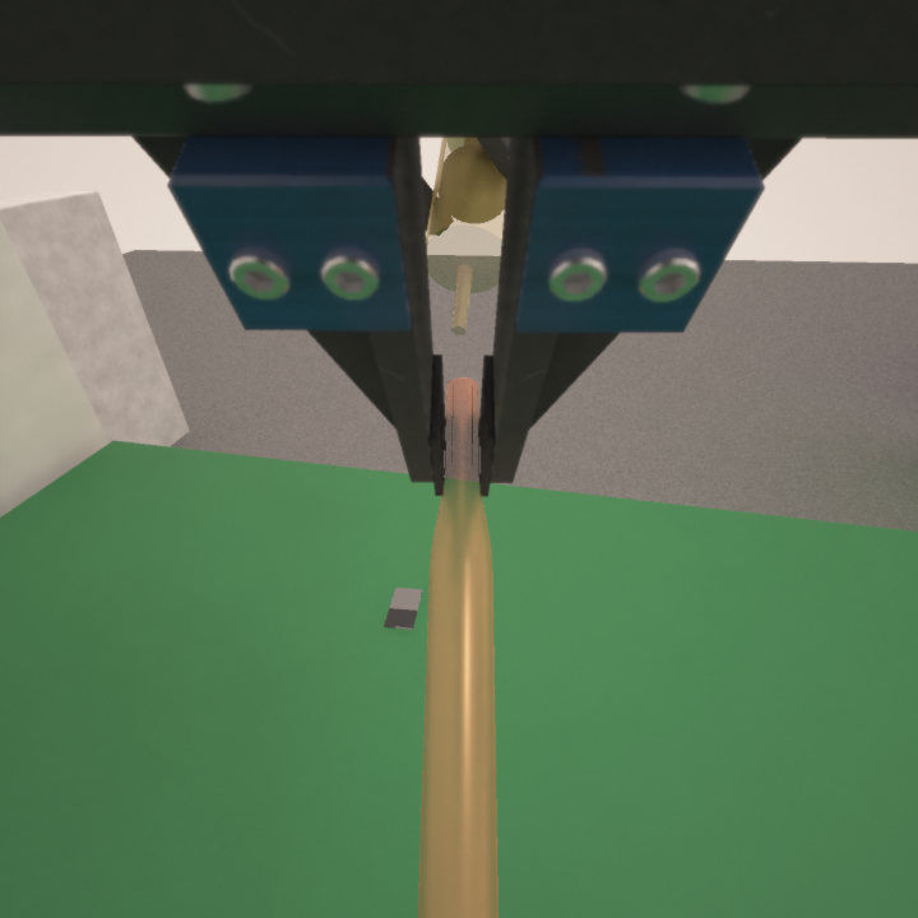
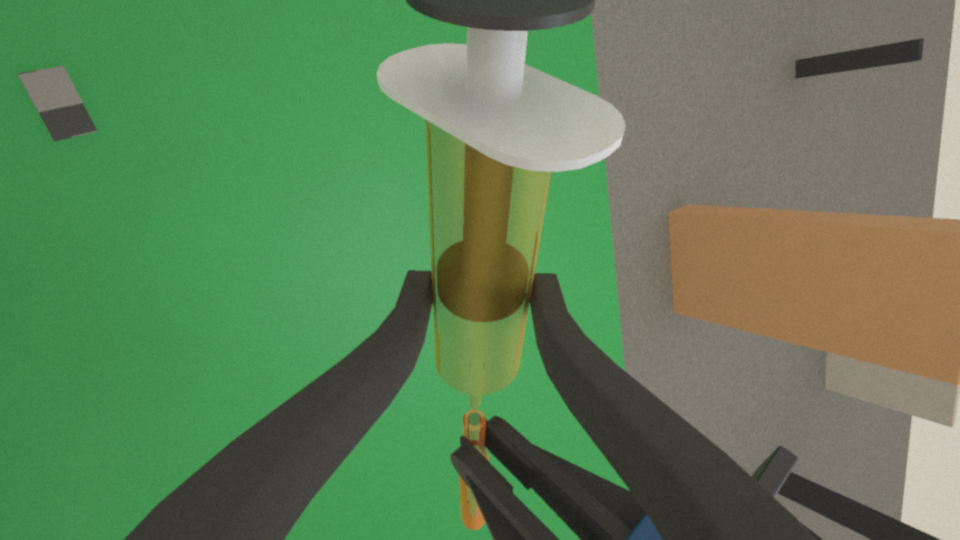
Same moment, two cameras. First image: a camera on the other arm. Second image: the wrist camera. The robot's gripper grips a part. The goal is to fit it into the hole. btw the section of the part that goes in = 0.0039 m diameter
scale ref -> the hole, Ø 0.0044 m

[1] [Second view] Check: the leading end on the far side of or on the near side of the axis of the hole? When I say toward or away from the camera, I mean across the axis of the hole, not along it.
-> near side
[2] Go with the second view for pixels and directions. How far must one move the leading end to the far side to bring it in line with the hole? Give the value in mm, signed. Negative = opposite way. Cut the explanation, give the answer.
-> 1.7
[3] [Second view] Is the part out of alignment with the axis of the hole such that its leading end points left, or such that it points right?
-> left
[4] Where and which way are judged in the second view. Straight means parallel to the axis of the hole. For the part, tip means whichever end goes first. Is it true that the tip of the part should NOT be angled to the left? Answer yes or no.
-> yes
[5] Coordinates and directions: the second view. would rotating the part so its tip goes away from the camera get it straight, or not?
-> yes
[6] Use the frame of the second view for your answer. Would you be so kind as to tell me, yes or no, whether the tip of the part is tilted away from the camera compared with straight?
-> No
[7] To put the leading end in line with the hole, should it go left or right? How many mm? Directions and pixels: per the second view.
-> 0.1 mm left
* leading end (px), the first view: [458, 330]
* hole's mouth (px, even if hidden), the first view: [462, 385]
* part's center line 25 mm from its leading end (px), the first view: [467, 253]
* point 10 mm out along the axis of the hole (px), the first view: [463, 347]
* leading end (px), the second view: [474, 403]
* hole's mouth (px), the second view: [474, 418]
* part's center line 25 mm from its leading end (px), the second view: [477, 350]
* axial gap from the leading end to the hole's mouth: 13.8 mm
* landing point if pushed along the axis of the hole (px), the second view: [474, 423]
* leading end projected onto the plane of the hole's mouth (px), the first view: [457, 382]
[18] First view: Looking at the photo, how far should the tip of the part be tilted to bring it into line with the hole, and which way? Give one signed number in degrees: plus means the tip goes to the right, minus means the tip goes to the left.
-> 4°
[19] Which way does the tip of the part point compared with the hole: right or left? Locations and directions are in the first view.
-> Left
